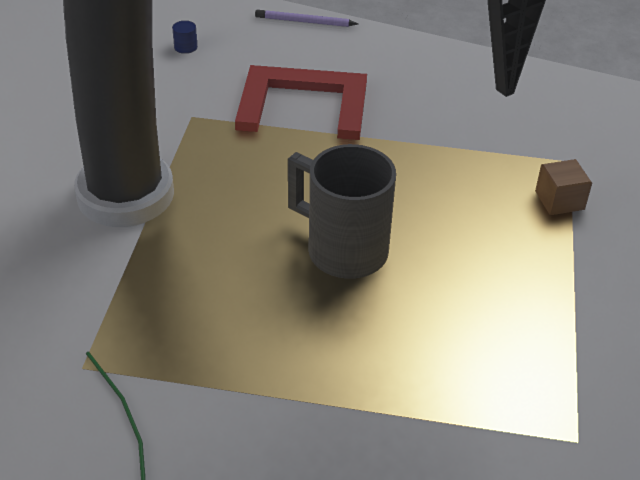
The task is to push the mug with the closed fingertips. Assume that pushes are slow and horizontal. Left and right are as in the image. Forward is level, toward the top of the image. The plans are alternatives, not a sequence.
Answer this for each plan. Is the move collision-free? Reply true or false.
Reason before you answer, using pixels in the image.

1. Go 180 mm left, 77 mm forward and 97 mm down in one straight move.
Path of the gripper's tip: (504, 91) to (263, 129)
Height above the table: 200 mm to 102 mm
Nothing is in the way.
Answer: true

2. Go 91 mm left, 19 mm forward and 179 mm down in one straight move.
Path of the gripper's tip: (504, 91) to (365, 247)
Height above the table: 200 mm to 21 mm
After 148 mm, a finger hits the mug at (386, 190).
Answer: false

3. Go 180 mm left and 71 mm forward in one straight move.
Path of the gripper's tip: (504, 91) to (260, 34)
Height above the table: 200 mm to 200 mm
Nothing is in the way.
Answer: true
